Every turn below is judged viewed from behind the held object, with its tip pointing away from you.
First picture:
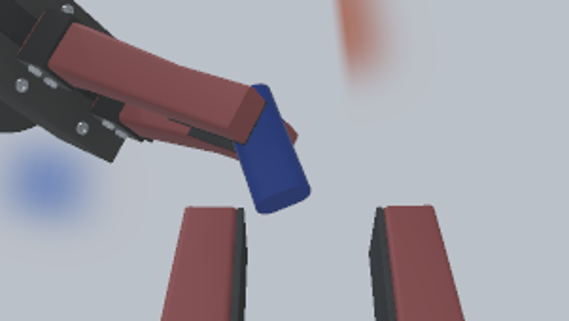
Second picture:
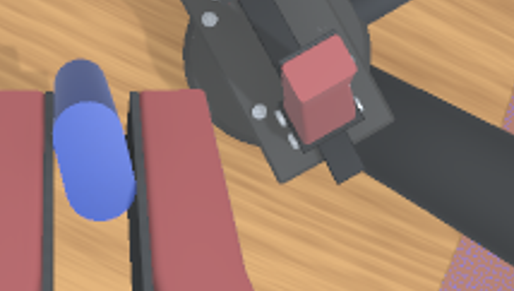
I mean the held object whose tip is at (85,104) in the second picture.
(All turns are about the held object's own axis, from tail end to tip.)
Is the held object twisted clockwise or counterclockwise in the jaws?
Counterclockwise
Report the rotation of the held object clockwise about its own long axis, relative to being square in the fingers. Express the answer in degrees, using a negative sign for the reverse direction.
-14
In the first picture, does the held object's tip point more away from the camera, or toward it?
Toward
